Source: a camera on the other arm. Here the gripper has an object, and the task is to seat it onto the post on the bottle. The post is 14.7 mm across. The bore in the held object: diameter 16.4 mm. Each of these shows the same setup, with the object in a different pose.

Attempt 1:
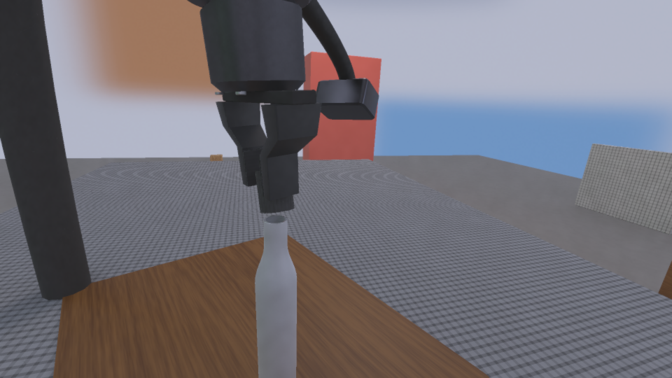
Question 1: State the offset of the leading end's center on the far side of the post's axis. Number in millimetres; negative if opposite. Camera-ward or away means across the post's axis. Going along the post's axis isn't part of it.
1.5

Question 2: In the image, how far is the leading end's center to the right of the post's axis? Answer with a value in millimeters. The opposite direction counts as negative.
1.5

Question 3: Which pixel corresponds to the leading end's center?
x=277, y=210

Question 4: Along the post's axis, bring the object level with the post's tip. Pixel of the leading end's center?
x=277, y=218

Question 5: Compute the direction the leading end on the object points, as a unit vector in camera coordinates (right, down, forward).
[0.10, 0.99, 0.07]

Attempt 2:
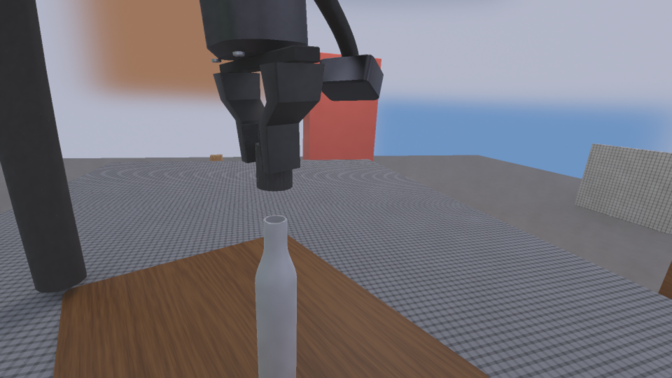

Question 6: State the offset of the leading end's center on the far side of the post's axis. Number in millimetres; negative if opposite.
0.0

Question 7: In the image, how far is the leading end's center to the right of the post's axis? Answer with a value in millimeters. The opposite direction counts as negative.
0.0

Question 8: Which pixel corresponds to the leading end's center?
x=274, y=186

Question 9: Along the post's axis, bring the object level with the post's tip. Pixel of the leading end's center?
x=275, y=219

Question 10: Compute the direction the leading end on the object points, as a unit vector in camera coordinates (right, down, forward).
[-0.04, 0.96, 0.28]
